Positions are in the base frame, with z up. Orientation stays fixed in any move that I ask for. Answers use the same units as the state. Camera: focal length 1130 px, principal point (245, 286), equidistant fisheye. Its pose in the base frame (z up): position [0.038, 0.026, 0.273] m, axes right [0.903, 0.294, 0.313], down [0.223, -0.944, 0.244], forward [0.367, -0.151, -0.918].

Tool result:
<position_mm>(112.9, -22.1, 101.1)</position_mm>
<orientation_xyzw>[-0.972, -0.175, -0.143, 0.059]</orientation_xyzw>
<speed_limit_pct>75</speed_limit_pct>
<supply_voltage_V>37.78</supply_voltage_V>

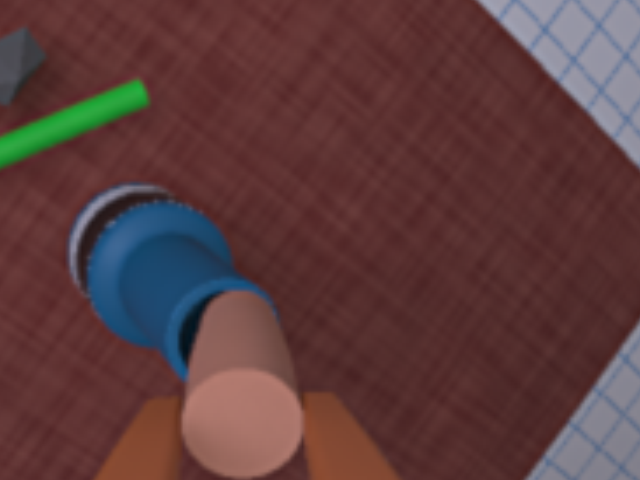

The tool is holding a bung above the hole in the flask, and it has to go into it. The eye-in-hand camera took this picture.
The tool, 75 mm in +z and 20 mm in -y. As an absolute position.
(112.9, -42.1, 176.1)

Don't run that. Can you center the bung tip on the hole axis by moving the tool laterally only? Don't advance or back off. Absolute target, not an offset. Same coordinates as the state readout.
(111.7, -25.7, 101.1)
